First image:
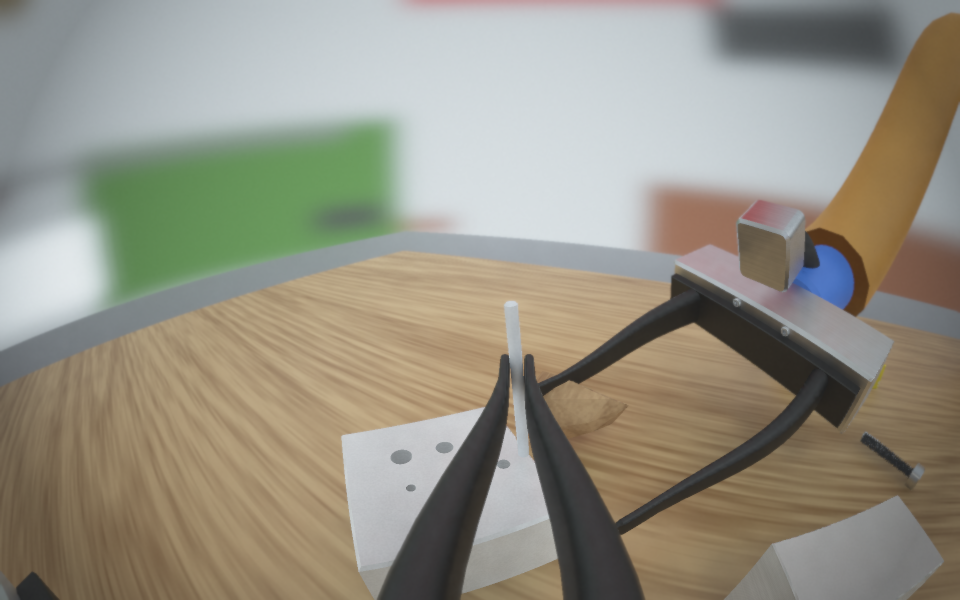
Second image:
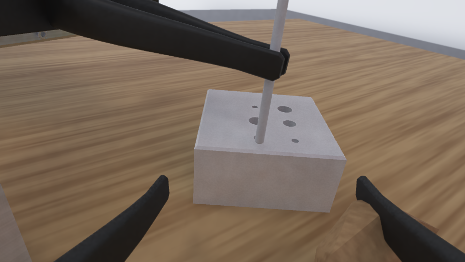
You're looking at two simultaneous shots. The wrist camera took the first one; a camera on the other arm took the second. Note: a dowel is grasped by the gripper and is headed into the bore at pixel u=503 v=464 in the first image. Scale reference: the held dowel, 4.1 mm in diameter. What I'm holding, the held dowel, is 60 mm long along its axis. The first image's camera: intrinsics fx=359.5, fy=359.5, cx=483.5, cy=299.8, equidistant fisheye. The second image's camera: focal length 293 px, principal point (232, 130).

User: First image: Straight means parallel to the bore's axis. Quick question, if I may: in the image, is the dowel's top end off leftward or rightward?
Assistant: It is off 6° leftward.
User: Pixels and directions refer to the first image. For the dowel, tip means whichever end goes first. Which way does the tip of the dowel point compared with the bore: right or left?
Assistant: Right
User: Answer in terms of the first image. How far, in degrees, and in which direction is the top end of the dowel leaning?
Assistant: 6° to the left
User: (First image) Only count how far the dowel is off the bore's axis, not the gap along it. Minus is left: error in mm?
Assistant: 7 mm
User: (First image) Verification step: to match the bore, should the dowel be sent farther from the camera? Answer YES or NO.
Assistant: NO
